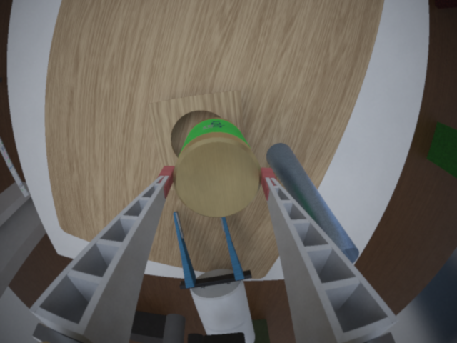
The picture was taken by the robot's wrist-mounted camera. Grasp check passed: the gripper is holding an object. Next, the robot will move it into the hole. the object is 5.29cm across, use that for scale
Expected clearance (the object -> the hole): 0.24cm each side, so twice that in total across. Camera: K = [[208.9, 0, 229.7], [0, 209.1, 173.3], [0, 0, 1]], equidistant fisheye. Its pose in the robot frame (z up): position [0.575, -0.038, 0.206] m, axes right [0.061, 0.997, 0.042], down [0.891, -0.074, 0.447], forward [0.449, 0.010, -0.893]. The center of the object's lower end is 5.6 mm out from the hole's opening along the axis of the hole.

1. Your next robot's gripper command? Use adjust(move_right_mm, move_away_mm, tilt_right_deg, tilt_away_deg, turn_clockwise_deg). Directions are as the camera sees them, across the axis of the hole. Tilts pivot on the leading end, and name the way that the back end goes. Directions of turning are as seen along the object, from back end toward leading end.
adjust(-13.5, -0.4, -2, 3, 0)
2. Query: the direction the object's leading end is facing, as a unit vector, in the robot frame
[0.03, -0.05, -1.00]
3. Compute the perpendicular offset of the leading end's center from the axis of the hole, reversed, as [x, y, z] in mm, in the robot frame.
[-4.0, -12.9, 0.0]
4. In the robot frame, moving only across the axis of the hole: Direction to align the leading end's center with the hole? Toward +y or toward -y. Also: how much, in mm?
-y, 13 mm
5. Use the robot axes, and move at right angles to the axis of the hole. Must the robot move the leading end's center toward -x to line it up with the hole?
Yes
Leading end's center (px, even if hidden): (214, 145)
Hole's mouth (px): (200, 140)
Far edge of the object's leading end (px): (210, 170)
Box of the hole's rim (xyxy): [170, 110, 231, 168]
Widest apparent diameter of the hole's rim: 61 px
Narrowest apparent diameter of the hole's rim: 58 px
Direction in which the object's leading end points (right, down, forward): [-0.09, -0.41, 0.91]
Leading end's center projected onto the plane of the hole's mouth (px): (215, 143)
